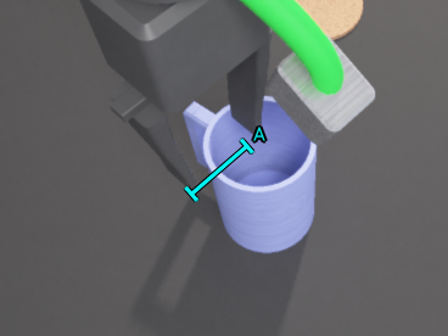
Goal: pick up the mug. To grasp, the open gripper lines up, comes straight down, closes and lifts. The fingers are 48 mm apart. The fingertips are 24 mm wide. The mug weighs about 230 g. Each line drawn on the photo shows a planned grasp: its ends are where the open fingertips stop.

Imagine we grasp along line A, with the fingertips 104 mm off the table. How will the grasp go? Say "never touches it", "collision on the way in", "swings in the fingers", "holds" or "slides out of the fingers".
never touches it
